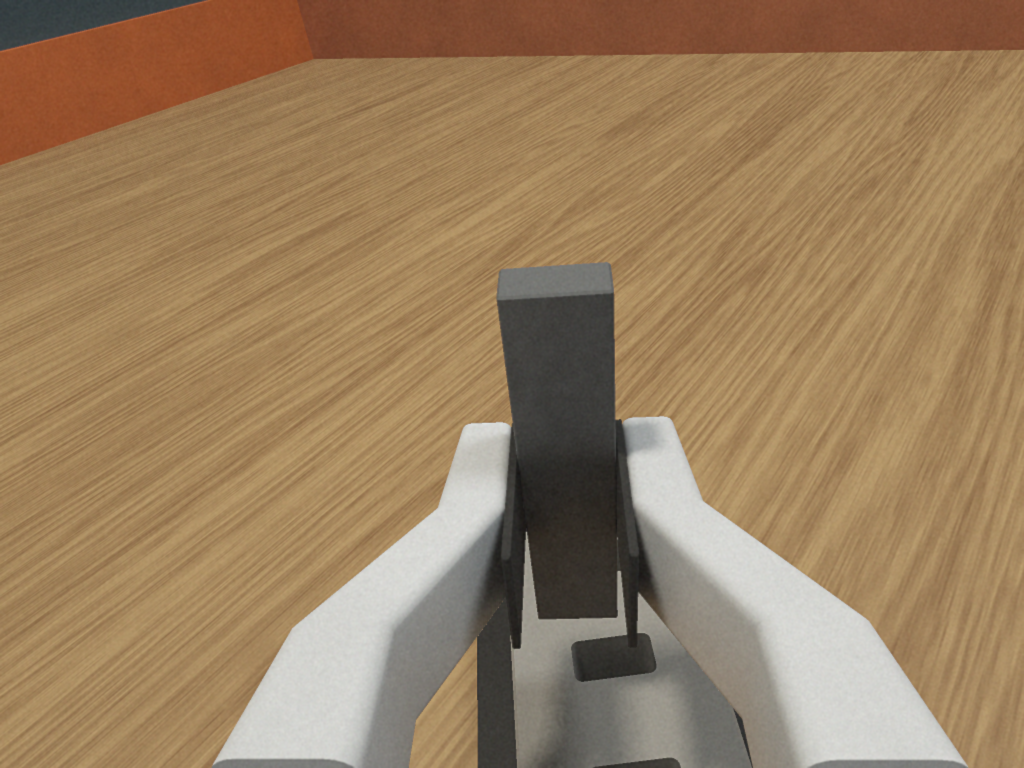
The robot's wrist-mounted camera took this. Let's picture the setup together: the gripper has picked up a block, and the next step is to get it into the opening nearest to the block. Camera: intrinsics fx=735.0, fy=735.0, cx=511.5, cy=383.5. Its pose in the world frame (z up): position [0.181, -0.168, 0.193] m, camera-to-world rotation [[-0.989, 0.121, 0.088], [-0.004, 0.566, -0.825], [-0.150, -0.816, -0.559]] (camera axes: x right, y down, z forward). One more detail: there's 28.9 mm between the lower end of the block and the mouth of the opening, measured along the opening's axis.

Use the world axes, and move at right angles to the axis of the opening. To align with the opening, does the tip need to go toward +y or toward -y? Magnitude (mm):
6.5 mm -y

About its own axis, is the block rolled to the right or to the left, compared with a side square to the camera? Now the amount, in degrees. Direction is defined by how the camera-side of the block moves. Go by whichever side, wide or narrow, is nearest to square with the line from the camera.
2 deg left

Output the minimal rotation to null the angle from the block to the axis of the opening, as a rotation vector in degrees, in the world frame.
[5, 3, 0]

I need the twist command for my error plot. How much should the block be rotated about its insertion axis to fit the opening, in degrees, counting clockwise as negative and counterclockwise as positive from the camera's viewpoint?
5°

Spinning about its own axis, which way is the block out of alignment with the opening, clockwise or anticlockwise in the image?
It's out clockwise.

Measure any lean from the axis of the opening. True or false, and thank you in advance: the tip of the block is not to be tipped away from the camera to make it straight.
True

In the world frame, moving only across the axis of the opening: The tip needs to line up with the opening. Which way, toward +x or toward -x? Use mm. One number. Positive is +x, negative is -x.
-6.1

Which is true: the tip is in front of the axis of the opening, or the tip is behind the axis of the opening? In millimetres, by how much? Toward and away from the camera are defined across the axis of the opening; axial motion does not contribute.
6.3 mm in front

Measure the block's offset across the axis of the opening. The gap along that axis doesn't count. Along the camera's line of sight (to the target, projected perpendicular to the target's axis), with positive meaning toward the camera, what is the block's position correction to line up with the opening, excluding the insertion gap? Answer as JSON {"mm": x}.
{"mm": -6.3}

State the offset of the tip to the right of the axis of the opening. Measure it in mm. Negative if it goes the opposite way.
-6.3

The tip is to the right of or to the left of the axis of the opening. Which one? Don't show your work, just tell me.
left

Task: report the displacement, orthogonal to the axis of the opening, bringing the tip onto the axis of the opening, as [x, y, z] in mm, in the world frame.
[-6.1, -6.5, 0.0]

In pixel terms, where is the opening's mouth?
(612, 656)

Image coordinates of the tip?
(577, 602)

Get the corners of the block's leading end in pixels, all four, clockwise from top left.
(538, 587), (615, 585), (618, 618), (538, 620)

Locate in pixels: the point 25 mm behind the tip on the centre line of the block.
(571, 525)

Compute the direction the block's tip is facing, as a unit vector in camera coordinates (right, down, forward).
[0.10, 0.77, 0.63]

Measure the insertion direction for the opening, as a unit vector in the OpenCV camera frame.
[0.15, 0.82, 0.56]

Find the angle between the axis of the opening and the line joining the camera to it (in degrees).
35

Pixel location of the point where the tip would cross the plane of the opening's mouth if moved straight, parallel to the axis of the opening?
(589, 683)
